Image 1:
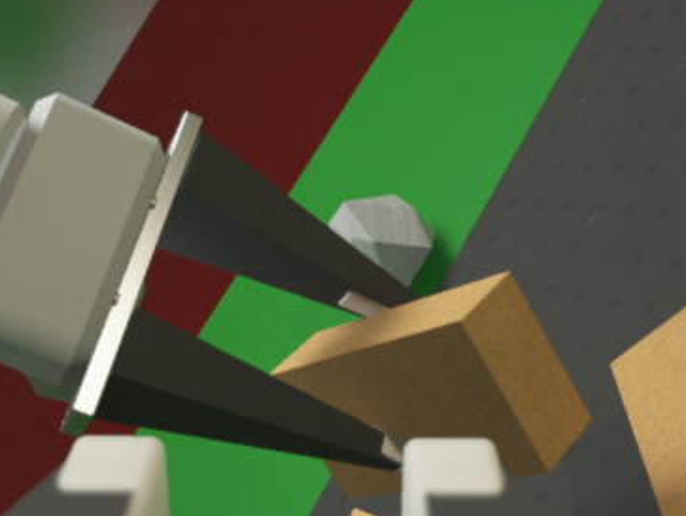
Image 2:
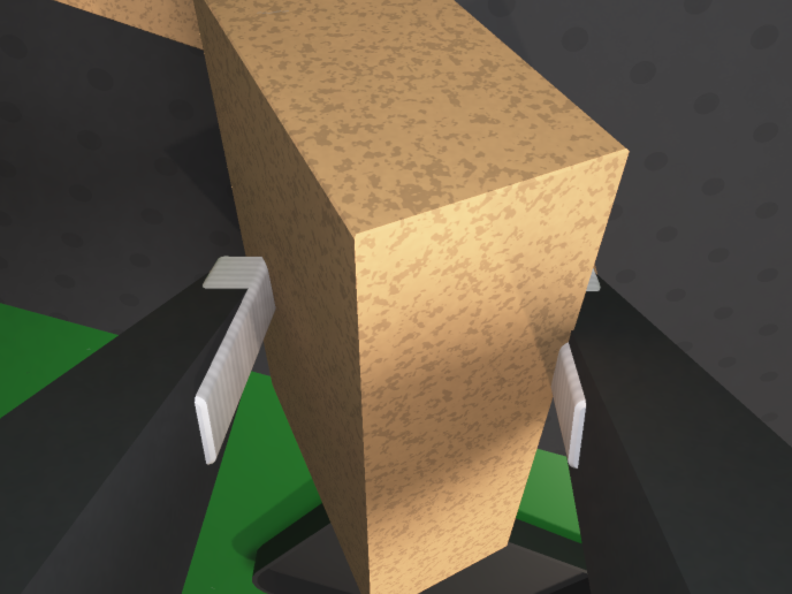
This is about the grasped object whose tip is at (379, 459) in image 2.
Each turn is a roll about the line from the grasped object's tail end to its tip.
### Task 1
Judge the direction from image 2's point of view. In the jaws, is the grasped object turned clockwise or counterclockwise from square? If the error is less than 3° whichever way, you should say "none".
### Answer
counterclockwise

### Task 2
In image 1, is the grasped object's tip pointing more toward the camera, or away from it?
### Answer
toward

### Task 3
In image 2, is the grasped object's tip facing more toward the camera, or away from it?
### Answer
away
